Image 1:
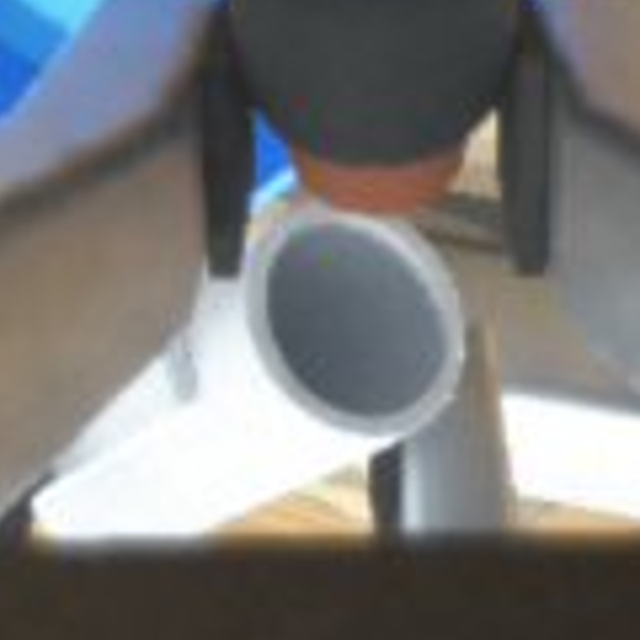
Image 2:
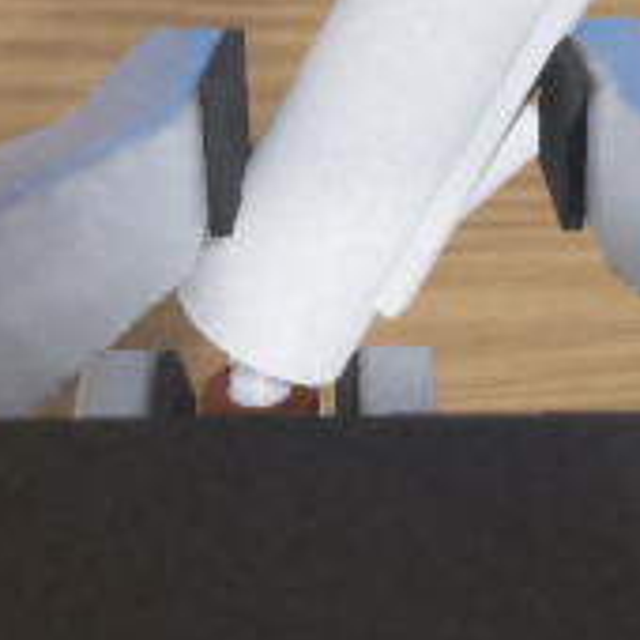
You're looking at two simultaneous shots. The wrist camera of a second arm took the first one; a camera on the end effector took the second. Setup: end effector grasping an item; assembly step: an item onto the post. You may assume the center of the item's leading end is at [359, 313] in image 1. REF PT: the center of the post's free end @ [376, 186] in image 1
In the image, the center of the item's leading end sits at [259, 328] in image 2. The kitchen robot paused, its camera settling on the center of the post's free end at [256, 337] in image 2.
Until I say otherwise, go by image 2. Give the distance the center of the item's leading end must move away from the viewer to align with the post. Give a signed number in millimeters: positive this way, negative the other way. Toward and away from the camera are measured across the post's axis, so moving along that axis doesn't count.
8.4
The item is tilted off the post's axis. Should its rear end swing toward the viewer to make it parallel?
Yes
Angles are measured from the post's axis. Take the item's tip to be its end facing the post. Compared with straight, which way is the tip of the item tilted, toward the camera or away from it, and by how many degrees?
Toward the camera, 3.0°
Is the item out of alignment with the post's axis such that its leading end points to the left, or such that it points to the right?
Left
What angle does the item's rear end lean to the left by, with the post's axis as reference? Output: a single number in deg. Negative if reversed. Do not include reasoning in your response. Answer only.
-31.3
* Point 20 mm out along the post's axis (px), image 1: [378, 302]
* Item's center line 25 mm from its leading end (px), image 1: [223, 393]
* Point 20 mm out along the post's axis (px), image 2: [246, 181]
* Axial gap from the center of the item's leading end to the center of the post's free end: 5.9 mm
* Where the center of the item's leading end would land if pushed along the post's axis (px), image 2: [262, 375]
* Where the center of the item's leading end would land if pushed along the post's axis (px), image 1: [358, 278]
